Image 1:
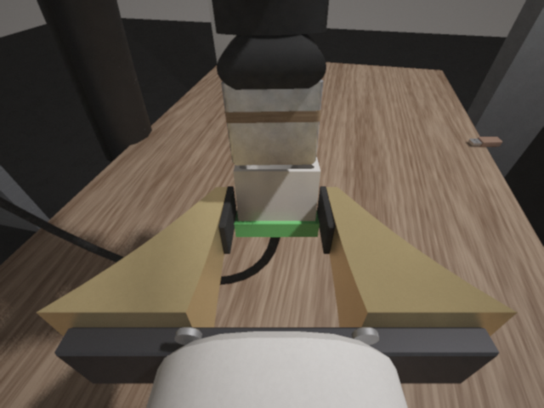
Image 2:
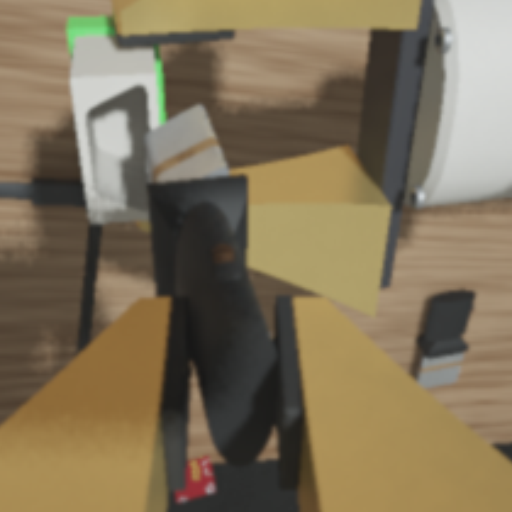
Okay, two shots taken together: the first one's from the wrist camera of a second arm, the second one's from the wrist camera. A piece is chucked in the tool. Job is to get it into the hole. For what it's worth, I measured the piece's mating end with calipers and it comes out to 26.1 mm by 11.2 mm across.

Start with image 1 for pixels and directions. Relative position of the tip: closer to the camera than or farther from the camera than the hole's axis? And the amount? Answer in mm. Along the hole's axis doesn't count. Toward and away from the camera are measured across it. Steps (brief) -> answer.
Image 1: tip at (274, 156), hole at (276, 161)
Image 2: tip at (176, 171), hole at (121, 153)
Let g be the gap along the axis, d the offset away from image 1's camera, and s the offset to the right in image 1
s ≈ -0.9 mm
In image 1 it looks 1.6 mm out along the axis: 0.89 g + 0.45 d = 1.6
In image 2 it looks 10.2 mm across the axis (right is positive): -1.0 d - 0.09 s = 10.2
Solving: g = 6.9 mm, d = -10.1 mm
Final answer: closer, 10.1 mm
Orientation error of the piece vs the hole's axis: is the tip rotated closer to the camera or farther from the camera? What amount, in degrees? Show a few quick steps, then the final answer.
Tip at (274, 156)
30 mm back along its center line: (271, 52)
If it were straight, that would be at (273, 51)
The difference has a component of 1.2 px closer to the camera
At about 0.49 px/mm, that's 1.2 / 0.49 = 2.4 mm
Its rear end leans asin(2.4 / 30) = 5° that way, so its tip points farther from the camera
Final answer: farther, 5°
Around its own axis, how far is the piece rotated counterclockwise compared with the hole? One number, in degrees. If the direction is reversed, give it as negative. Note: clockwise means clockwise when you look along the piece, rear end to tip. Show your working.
Across its tip, its midline runs from (237, 156) to (311, 155)
Matched to the hole, that would run from (237, 156) to (311, 155)
So it's rolled about 0°
Final answer: 0
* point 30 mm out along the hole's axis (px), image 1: (276, 72)
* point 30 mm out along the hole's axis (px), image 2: (121, 235)
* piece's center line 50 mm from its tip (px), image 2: (225, 340)
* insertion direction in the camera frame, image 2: [-0.12, -0.63, 0.77]
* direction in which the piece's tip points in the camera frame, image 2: [-0.20, -0.64, 0.75]
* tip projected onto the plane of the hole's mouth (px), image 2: (174, 154)
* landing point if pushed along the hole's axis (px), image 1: (274, 174)
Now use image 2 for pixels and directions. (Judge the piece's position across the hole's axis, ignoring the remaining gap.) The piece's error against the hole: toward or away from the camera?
Away
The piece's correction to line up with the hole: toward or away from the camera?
Toward
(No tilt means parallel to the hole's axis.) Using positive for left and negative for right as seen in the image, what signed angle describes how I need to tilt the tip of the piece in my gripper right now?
-5°
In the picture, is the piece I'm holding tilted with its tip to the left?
Yes
